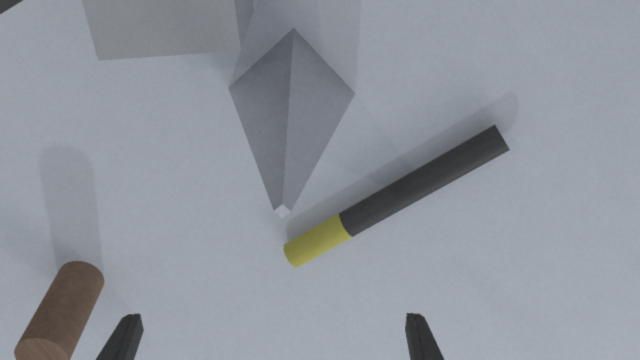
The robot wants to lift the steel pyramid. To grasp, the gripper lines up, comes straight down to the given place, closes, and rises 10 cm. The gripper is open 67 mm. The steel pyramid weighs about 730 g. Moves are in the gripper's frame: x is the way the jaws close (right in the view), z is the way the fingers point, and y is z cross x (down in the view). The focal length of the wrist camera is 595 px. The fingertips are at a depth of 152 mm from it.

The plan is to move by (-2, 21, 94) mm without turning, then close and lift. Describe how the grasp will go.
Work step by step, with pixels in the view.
Open fingertips: (202, 192) and (366, 192)
Their height above the table: 87 mm
Way in: clear.
The fingers overlap it by 15 mm from their tips.
They meet a corner or a slope.
That's too steep for friction to hold.
Answer: It slips out as the fingers close.

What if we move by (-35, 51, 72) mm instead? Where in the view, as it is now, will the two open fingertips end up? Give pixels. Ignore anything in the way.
(117, 284) and (284, 284)

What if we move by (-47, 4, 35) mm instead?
(20, 250) and (238, 250)

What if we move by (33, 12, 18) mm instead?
(277, 306) and (506, 305)

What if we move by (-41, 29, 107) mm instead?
(118, 191) and (273, 191)
